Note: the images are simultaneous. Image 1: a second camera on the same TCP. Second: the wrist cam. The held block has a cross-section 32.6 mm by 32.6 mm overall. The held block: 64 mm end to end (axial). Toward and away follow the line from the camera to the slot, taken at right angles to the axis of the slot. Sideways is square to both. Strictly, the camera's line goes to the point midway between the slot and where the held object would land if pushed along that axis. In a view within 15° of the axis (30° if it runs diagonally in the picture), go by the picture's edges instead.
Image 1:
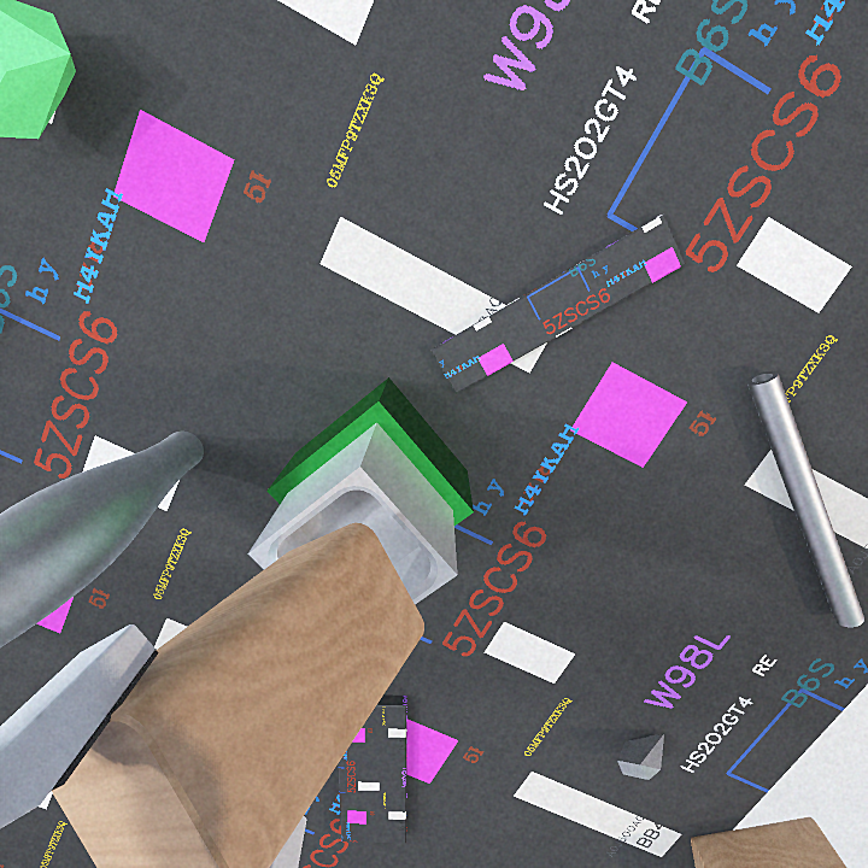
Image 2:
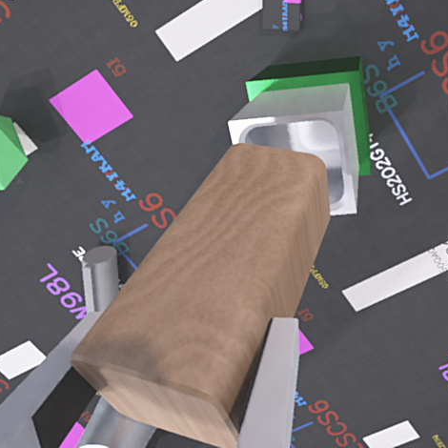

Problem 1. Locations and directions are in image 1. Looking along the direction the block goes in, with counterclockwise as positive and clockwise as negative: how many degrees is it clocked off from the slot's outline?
-8°
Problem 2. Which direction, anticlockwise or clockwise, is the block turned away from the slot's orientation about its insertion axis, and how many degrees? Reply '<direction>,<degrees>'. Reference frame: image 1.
clockwise,8
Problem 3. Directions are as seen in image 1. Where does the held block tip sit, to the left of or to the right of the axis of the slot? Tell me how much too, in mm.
Right, 1.5 mm
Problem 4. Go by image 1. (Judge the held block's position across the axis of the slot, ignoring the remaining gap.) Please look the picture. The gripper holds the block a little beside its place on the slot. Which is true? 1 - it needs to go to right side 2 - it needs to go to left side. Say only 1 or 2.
2
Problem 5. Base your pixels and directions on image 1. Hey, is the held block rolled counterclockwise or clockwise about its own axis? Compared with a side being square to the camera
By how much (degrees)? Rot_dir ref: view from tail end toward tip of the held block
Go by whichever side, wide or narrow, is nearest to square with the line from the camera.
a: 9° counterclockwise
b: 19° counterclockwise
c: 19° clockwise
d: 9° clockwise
c
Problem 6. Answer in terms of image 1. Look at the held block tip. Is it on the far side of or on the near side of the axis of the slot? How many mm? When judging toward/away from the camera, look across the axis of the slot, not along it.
Near side, 2.8 mm
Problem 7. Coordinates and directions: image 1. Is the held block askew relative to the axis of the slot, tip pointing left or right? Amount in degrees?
Right, 21°
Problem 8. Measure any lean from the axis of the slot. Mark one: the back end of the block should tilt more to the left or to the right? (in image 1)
right
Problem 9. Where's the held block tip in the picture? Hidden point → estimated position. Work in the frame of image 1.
(351, 593)
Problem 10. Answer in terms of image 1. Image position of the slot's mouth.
(353, 564)
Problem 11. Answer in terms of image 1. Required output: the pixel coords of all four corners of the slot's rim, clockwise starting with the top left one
(265, 555), (358, 483), (440, 573), (347, 638)
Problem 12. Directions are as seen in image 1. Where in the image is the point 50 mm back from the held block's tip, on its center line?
(198, 750)
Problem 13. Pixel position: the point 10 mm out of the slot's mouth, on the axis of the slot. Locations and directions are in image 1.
(347, 584)
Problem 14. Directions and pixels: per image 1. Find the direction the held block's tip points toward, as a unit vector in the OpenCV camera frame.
[0.39, -0.25, 0.89]
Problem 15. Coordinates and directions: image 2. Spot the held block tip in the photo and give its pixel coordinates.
(282, 183)
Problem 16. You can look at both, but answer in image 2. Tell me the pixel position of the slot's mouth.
(294, 168)
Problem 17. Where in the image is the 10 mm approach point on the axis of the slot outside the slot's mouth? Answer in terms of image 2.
(289, 181)
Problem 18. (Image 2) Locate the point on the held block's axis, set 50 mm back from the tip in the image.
(197, 339)
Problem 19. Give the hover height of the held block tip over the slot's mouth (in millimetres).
17.3 mm
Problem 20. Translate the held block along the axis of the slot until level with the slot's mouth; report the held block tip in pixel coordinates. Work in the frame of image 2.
(292, 161)
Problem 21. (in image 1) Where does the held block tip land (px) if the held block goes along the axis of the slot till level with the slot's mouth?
(360, 557)
